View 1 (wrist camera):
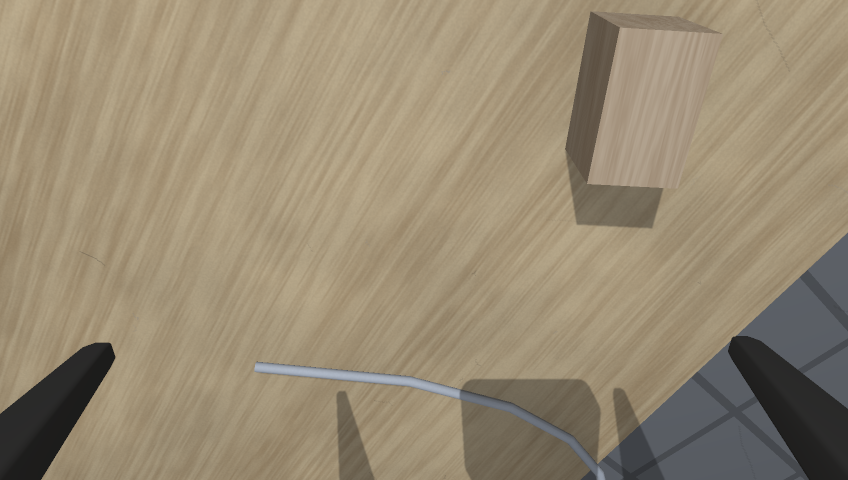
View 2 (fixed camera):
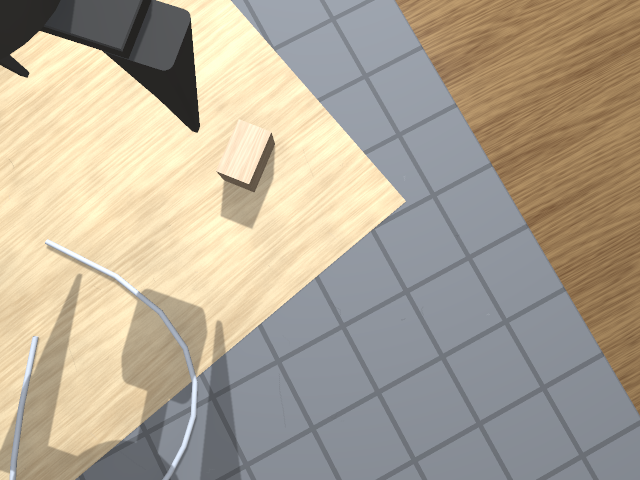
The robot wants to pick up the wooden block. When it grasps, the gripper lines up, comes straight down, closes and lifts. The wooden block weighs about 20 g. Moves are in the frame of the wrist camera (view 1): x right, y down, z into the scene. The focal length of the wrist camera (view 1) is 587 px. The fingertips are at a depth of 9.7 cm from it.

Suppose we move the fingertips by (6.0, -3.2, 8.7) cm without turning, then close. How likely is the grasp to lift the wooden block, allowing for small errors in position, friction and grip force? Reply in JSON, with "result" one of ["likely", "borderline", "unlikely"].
{"result": "unlikely"}

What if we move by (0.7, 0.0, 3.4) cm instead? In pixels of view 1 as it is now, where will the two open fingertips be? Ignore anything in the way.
(225, 322) and (683, 317)

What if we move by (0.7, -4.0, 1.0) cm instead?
(181, 118) and (738, 114)

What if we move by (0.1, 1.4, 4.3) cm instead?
(213, 376) and (642, 372)

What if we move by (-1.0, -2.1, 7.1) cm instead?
(208, 229) and (564, 226)

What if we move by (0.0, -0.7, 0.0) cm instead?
(112, 307) and (730, 301)
